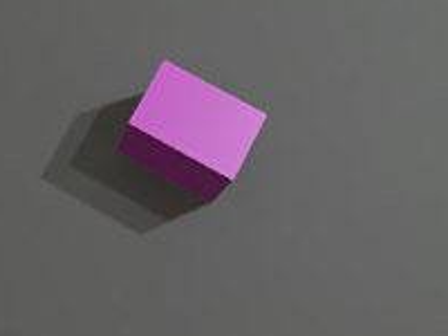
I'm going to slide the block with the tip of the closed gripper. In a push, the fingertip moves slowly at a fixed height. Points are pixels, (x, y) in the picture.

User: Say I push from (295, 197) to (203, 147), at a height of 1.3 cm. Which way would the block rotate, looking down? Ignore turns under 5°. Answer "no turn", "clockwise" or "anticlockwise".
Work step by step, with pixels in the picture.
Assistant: In the picture, it goes mostly left.
The center of mass is at (188, 132). Projected to the push's height, it's at (185, 137).
The push's line passes through the center of mass.
Pushing left, through the center of mass, slides it with almost no turn.
Answer: no turn
